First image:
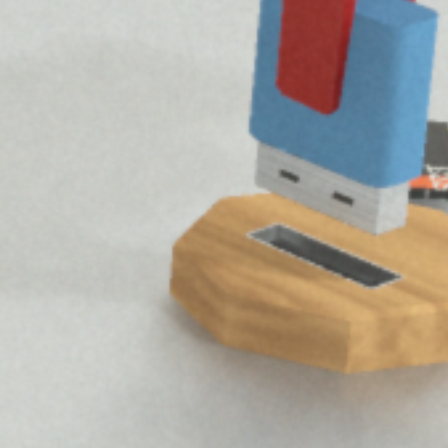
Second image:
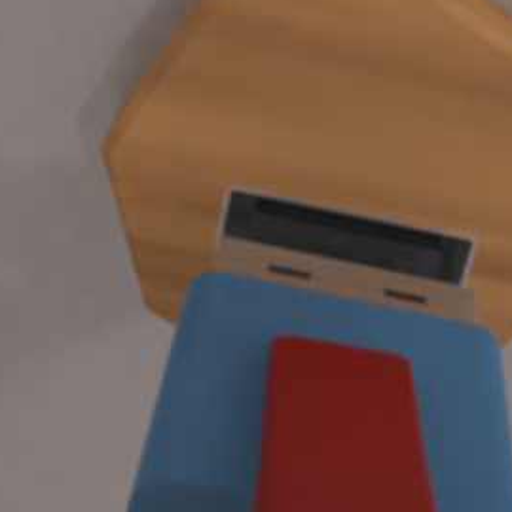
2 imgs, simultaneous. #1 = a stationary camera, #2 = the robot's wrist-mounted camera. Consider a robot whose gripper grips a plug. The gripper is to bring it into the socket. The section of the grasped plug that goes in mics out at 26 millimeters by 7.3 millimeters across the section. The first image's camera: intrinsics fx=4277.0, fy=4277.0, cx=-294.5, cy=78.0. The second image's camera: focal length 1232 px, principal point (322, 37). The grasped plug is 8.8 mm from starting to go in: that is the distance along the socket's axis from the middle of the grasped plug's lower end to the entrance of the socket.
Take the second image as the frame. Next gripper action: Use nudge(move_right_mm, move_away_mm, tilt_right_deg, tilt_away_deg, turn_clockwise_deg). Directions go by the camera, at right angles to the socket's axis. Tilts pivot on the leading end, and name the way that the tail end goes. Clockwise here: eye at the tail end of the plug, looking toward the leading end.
nudge(0.1, 0.0, 0, 0, 0)
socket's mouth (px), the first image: (324, 255)
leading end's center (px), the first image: (328, 205)
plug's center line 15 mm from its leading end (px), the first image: (337, 118)
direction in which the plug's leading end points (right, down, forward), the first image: [-0.04, 0.93, 0.36]
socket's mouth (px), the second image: (345, 244)
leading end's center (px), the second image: (341, 291)
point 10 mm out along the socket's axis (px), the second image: (341, 298)
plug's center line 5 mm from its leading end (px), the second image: (338, 320)
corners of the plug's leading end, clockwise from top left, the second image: (220, 234), (475, 288), (457, 346), (208, 294)
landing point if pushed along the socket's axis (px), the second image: (344, 244)
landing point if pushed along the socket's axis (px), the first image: (323, 255)
